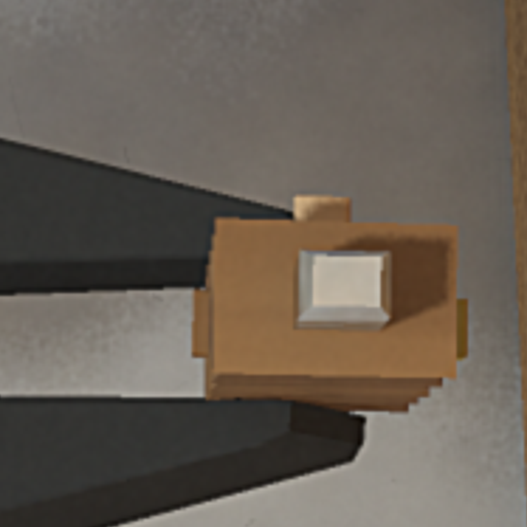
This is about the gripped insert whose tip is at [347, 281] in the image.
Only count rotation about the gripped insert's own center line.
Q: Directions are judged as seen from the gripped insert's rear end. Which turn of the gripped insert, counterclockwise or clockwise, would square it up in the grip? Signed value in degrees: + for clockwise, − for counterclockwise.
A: -4
